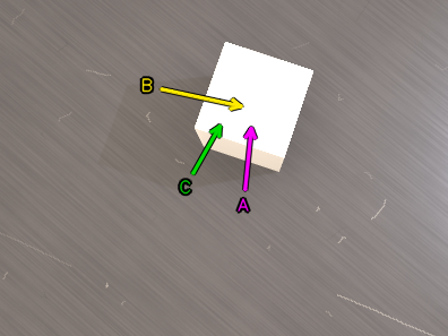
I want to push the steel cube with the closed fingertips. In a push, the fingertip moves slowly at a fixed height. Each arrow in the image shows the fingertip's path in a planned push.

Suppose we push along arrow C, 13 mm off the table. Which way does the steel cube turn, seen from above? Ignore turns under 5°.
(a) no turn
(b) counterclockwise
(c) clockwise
c
